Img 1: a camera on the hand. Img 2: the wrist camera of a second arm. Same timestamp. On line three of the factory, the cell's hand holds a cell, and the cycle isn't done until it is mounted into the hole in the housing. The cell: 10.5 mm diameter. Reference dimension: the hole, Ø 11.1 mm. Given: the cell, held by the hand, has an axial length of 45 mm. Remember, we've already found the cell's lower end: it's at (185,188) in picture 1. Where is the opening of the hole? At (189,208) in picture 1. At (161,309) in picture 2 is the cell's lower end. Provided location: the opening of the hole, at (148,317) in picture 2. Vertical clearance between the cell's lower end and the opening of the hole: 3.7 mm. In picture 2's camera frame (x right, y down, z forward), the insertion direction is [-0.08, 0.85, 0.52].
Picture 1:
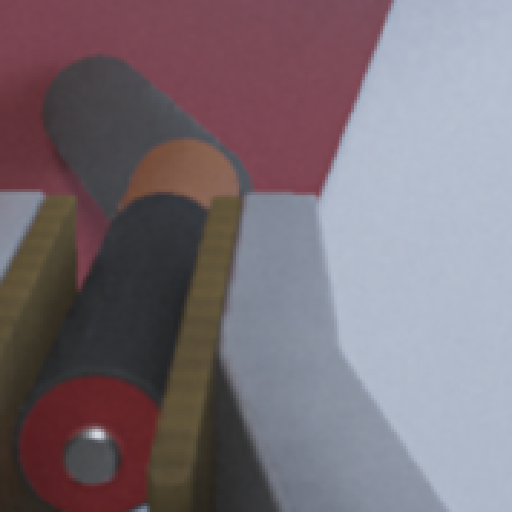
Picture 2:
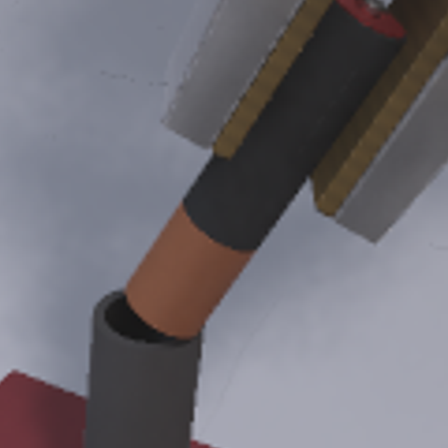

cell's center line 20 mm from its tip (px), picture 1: (154,278)
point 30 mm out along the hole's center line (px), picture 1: (304,331)
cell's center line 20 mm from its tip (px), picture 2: (248,183)
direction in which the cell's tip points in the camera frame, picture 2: [-0.49, 0.74, 0.46]
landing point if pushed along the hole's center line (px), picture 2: (159,334)
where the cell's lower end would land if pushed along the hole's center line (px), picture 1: (174,177)

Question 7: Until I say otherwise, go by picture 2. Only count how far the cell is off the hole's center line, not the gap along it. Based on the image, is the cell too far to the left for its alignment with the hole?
No

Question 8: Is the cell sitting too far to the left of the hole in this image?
No

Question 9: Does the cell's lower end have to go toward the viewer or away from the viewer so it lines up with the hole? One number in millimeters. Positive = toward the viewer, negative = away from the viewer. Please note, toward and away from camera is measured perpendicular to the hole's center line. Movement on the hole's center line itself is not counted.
-3.6

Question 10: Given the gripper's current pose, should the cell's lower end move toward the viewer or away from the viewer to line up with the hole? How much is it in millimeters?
3.6 mm away

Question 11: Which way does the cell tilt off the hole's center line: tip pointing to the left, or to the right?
left

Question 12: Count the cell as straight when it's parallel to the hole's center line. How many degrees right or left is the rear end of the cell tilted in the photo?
25° right.
